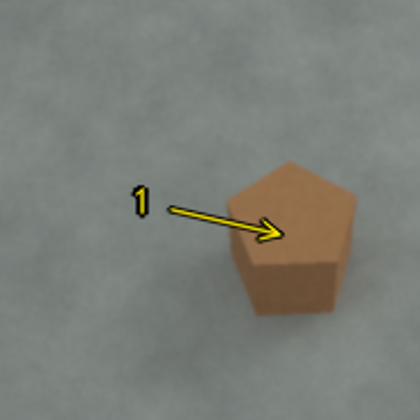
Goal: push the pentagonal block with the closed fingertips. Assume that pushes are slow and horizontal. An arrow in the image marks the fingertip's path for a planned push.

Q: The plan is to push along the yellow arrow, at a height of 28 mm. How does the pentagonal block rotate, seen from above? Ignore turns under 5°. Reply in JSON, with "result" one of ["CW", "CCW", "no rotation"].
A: {"result": "no rotation"}
